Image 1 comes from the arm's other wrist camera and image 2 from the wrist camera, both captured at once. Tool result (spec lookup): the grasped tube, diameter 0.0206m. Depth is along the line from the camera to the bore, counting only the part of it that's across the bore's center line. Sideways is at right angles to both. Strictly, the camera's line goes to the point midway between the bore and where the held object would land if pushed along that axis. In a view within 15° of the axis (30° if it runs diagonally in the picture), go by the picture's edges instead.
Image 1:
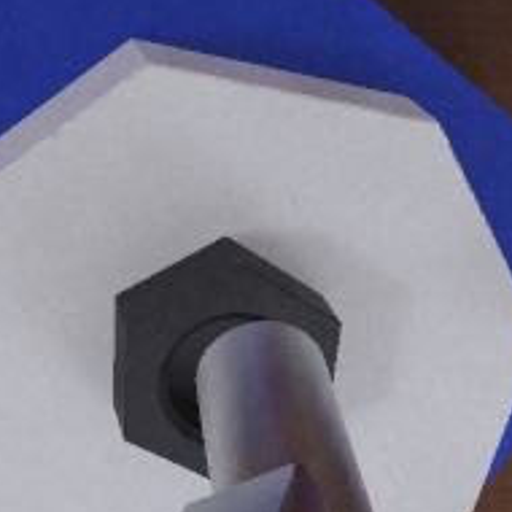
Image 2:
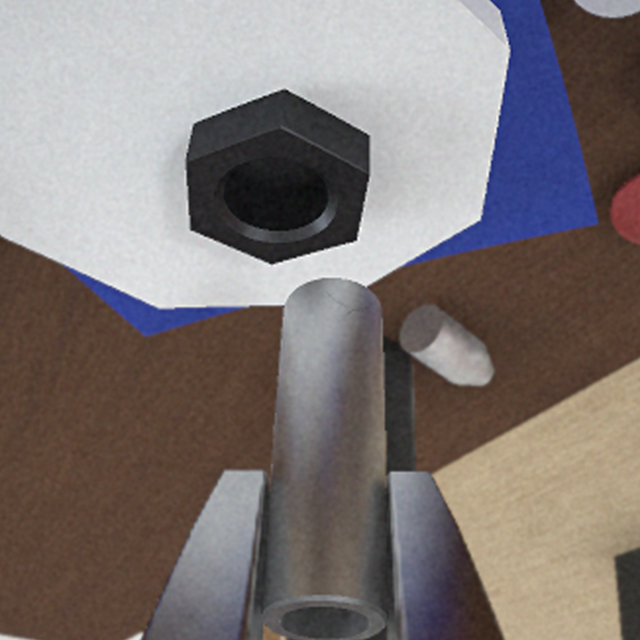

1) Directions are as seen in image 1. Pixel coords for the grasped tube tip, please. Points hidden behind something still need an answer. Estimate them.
(261, 379)
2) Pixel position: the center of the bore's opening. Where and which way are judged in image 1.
(232, 383)
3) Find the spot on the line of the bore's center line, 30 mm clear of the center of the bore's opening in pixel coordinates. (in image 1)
(274, 470)
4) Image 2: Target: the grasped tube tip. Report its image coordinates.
(332, 313)
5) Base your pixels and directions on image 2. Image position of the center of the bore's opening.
(275, 202)
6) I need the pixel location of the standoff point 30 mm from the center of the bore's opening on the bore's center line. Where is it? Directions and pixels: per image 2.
(265, 308)
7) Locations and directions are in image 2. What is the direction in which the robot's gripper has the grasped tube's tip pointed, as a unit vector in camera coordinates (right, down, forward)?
[0.02, -0.86, 0.51]
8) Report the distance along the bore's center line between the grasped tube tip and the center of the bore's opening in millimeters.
26 mm
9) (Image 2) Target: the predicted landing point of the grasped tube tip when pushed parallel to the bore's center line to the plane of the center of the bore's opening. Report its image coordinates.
(335, 222)
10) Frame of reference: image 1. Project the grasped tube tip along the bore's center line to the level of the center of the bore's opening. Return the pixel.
(224, 308)
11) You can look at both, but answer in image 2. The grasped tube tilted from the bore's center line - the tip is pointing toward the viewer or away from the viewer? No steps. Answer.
away
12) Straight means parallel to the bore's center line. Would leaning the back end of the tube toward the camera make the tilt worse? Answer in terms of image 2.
Yes
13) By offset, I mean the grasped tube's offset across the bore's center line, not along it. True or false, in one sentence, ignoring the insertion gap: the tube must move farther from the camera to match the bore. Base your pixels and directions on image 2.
False, it must not move farther from the camera.
